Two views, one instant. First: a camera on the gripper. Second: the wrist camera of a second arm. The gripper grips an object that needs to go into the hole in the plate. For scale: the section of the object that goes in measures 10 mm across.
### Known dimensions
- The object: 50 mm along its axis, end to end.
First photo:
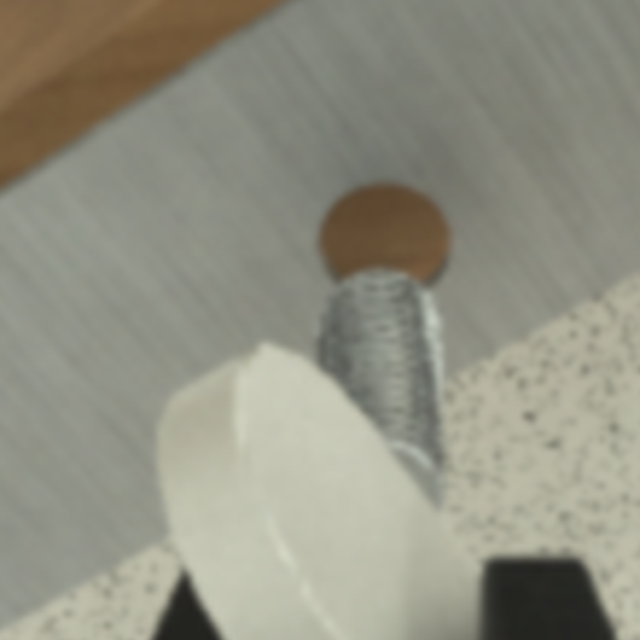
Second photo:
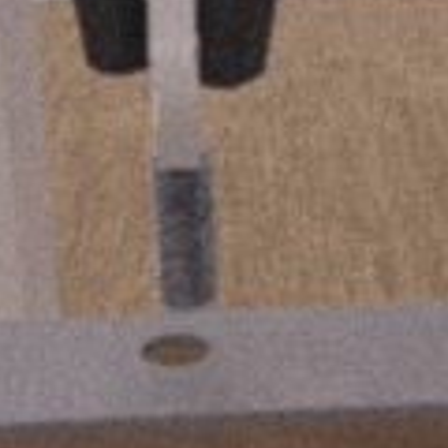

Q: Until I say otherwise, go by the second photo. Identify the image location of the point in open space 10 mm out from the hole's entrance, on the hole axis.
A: (172, 289)
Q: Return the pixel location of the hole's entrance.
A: (175, 349)
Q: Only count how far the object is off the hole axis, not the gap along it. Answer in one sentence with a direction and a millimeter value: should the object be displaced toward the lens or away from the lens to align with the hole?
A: It should be displaced 2 mm toward the lens.
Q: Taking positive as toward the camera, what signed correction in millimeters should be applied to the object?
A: +2 mm
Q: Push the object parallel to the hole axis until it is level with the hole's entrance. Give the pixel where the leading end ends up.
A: (189, 341)
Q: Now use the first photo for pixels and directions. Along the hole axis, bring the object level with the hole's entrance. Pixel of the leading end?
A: (381, 280)
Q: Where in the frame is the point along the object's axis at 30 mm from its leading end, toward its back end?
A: (375, 541)
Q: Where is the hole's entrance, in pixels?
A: (384, 245)
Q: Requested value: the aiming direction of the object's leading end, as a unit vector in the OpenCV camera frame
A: [0.00, -0.61, 0.79]
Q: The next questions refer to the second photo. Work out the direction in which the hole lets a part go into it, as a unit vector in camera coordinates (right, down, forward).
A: [0.04, 0.93, 0.37]
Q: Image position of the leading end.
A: (187, 300)
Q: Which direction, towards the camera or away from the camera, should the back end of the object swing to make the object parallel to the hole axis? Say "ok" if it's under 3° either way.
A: ok
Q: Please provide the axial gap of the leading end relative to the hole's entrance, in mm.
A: 7 mm
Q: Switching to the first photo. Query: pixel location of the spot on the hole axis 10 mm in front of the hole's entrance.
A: (383, 304)
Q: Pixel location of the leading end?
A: (380, 321)
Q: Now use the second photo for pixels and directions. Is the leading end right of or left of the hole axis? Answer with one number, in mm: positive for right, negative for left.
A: 2
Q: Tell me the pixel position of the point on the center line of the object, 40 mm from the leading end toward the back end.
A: (174, 45)
